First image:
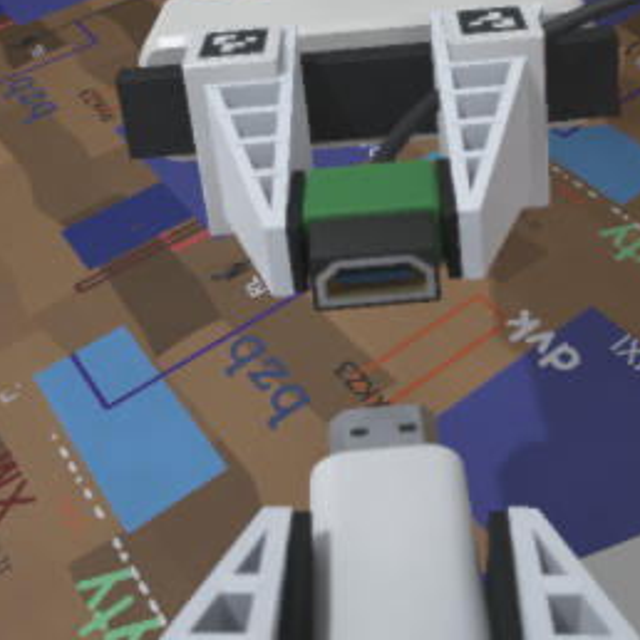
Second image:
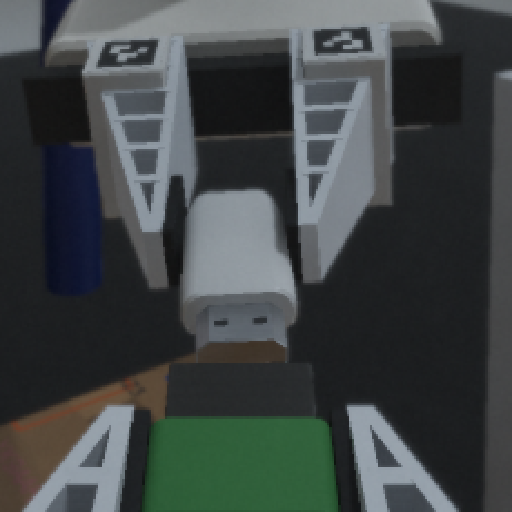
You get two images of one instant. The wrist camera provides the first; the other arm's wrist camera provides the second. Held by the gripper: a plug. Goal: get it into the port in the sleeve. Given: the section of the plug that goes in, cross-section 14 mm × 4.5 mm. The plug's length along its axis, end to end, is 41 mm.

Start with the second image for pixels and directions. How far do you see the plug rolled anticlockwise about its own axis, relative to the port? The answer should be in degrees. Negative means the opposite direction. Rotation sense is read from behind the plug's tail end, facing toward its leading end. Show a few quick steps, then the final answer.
Across its leading end, its midline runs from [195, 355] to [287, 349]
Matched to the port, that would run from [195, 354] to [287, 351]
So it's rolled about 2° clockwise
Answer: -2

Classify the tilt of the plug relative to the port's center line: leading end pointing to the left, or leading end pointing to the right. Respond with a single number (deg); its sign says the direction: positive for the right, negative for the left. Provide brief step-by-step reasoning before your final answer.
Leading end at [242, 352]
30 mm back along its center line: [234, 240]
If it were straight, that would be at [241, 234]
The difference has a component of 7.0 px to the left
At about 5.49 px/mm, that's 7.0 / 5.49 = 1.3 mm
Its tail end leans asin(1.3 / 30) = 2° that way, so its leading end points to the right
Answer: 2

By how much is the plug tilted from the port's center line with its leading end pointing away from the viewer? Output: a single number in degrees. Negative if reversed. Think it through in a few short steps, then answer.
Leading end at [242, 352]
30 mm back along its center line: [234, 240]
If it were straight, that would be at [241, 234]
The difference has a component of 6.0 px away from the viewer
At about 4.69 px/mm, that's 6.0 / 4.69 = 1.3 mm
Its tail end leans asin(1.3 / 30) = 2° that way, so its leading end points toward the viewer
Answer: -2

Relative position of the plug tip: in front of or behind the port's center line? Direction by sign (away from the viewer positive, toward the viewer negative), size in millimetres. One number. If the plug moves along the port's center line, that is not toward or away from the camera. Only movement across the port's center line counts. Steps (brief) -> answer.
The second image: leading end at [242, 352], port at [240, 390]
The first image: leading end at [382, 418], port at [375, 280]
Let g be the gap along the axis, d the offset away from the second image's camera, and s the offset to the right in the second image
s ≈ 0.2 mm
In the second image it looks 5.3 mm out along the axis: 0.69 g - 0.73 d = 5.3
In the first image it looks 17.7 mm out along the axis: 0.57 g + 0.82 d + 0.05 s = 17.7
Solving: g = 17.6 mm, d = 9.4 mm
Answer: 9.4
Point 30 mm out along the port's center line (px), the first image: [379, 430]
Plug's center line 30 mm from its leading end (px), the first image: [401, 629]
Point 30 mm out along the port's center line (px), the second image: [240, 250]
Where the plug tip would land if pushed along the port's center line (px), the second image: [242, 446]
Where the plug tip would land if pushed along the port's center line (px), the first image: [379, 333]
